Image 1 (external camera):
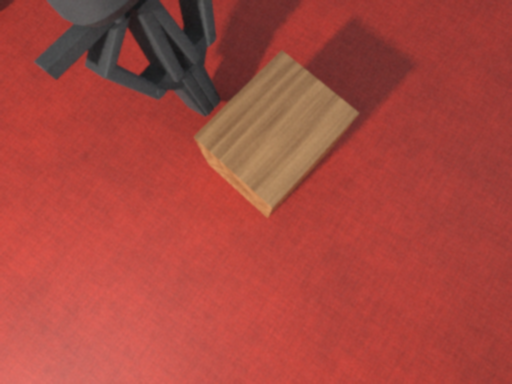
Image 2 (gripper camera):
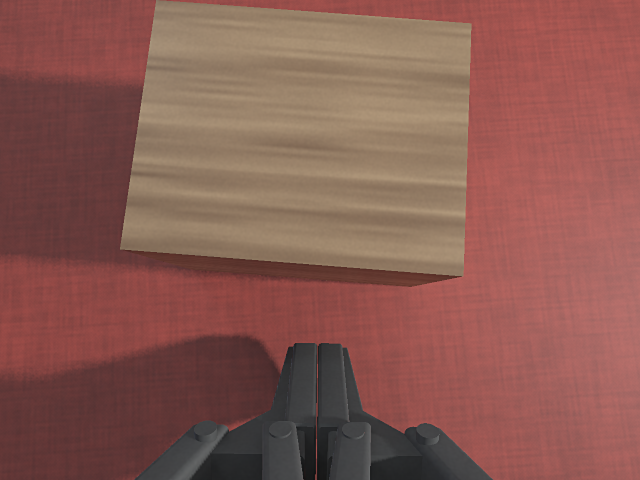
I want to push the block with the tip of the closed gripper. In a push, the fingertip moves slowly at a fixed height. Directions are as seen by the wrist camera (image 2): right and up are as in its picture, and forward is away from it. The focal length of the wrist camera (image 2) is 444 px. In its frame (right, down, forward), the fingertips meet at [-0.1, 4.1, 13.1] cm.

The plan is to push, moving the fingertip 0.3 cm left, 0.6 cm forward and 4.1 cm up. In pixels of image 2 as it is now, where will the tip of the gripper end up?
[307, 239]

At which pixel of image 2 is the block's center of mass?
[306, 168]

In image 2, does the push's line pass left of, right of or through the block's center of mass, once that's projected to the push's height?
Through it

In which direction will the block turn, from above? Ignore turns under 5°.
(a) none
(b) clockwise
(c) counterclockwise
a
